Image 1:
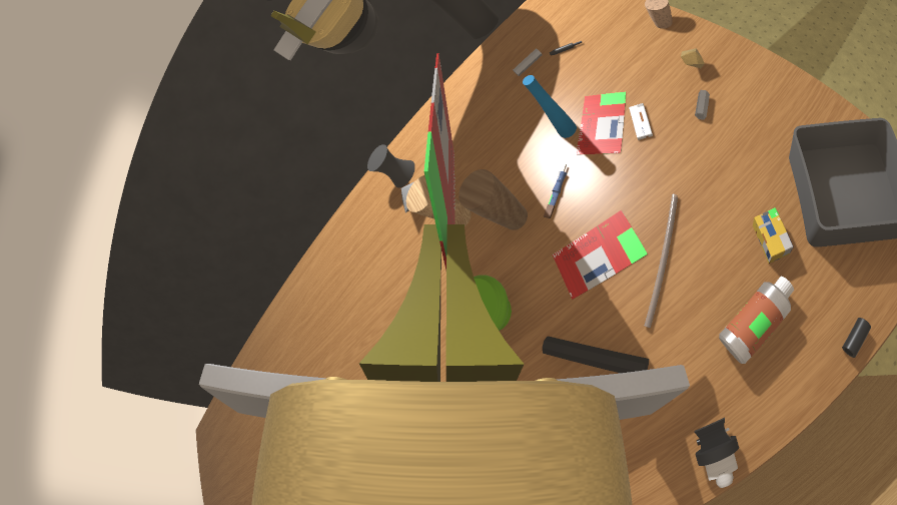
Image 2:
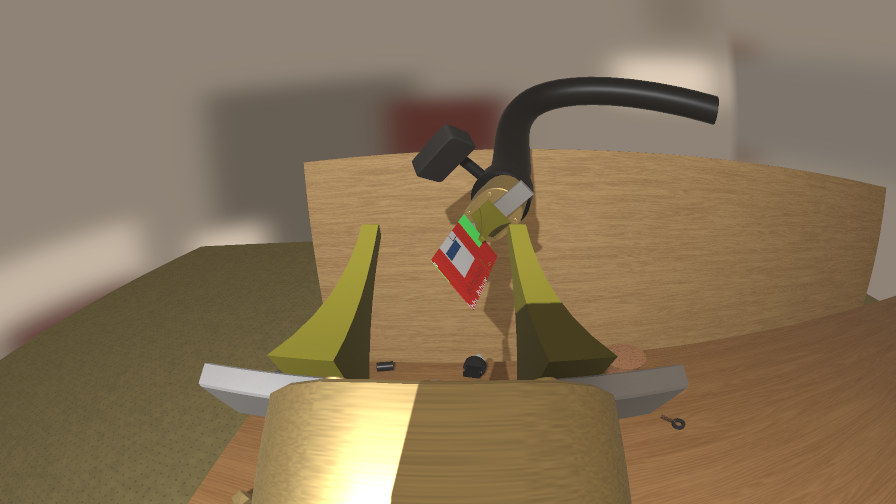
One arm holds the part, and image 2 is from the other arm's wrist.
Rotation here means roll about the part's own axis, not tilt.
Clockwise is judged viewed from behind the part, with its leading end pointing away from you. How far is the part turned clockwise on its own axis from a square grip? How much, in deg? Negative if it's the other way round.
-8
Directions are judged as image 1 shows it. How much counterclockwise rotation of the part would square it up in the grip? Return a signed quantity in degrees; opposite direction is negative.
-8
